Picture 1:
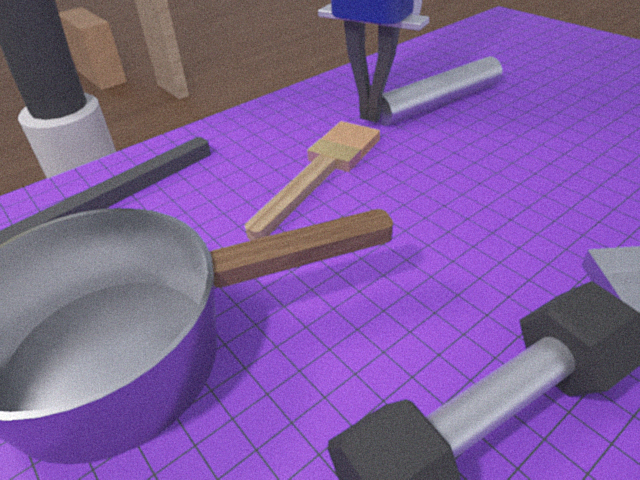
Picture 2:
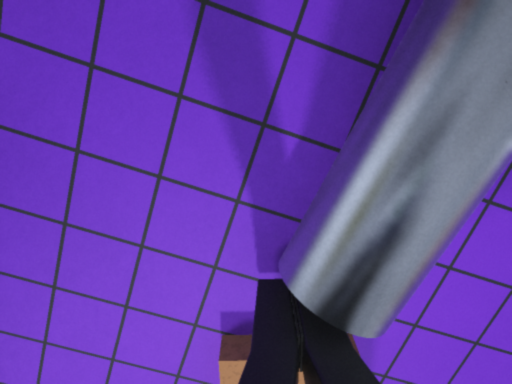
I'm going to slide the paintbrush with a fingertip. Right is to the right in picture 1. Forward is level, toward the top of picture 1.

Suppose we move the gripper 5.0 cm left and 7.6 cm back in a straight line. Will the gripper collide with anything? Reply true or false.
true
